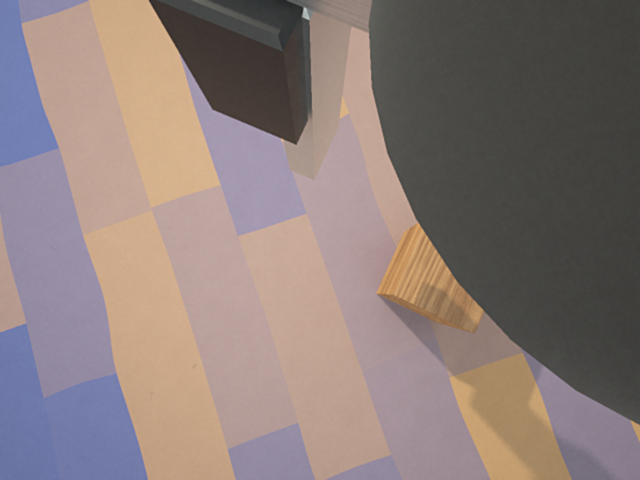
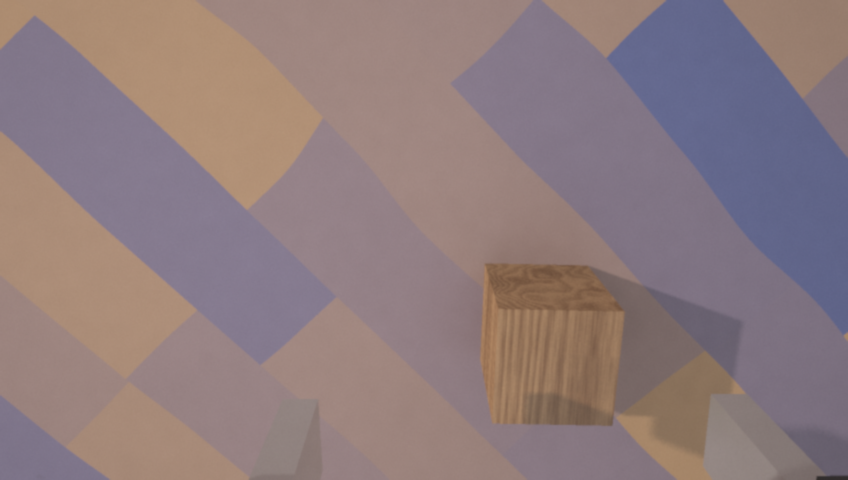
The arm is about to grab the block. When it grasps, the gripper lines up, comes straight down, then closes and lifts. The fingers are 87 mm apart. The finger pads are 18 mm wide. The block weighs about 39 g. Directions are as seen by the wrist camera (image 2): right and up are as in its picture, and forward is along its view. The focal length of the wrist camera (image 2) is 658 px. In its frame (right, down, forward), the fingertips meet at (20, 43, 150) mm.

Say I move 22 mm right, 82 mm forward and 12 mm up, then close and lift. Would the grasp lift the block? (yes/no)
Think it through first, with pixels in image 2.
Open fingertips: (420, 330) and (667, 327)
Their height above the table: 12 mm
Way in: clear.
The fingers overlap it by 34 mm from their tips.
Width at the pads: 37 mm
Once gripped, the pads press on it head-on.
Weight: about 39 g
Center of mass: (543, 338), 1 mm horizontally from the middle of where it's gripped
The pads can hold that.
Answer: yes
